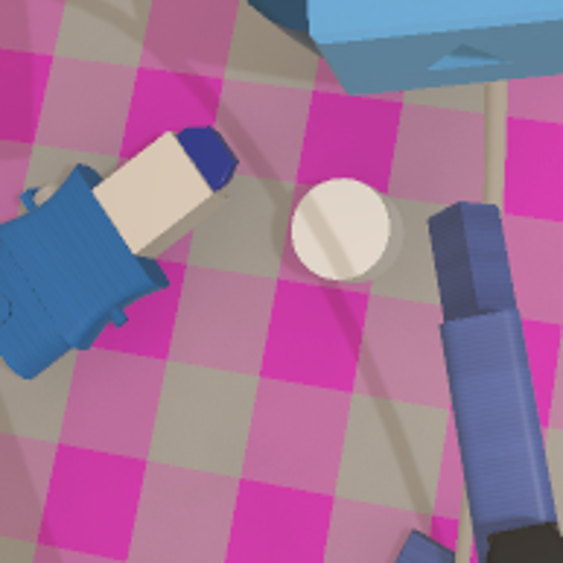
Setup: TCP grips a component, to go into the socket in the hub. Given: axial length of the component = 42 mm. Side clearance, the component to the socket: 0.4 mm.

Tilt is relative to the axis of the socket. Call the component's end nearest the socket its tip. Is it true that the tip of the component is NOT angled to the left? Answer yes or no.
no

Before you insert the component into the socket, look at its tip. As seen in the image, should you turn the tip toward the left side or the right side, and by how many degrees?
The right side, 5 degrees

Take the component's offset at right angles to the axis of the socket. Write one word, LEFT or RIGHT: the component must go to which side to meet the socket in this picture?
RIGHT

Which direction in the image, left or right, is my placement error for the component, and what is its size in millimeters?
Left, 1.4 mm

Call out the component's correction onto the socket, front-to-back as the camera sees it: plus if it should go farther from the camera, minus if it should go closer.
-2.5 mm

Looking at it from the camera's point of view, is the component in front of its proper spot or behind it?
behind

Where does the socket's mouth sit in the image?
(466, 59)

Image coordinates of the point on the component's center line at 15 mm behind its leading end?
(494, 400)

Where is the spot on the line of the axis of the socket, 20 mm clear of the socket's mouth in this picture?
(488, 310)

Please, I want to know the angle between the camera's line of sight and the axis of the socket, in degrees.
73 degrees

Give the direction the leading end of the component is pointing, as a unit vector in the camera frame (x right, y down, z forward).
[-0.17, -0.94, 0.28]

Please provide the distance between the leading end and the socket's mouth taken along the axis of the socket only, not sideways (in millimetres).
11.5 mm

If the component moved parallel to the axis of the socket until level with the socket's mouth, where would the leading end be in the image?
(450, 69)

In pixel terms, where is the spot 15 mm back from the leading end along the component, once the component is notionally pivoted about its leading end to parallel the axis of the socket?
(477, 402)
